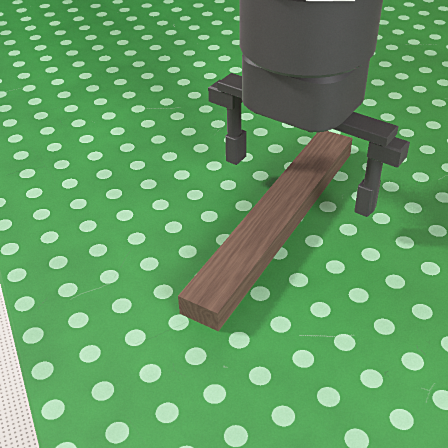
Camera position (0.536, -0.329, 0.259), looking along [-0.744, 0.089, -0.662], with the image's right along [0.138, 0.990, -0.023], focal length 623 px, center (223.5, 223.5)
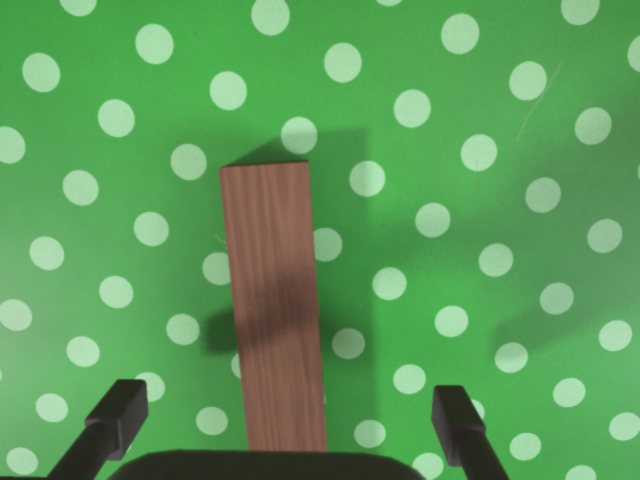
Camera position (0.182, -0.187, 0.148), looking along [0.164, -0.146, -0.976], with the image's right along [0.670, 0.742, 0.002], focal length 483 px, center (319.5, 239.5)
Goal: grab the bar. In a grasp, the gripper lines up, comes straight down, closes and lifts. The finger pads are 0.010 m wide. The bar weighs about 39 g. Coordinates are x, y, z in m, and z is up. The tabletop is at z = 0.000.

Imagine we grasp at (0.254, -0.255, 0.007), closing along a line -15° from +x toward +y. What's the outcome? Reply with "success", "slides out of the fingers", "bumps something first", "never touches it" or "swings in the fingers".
bumps something first
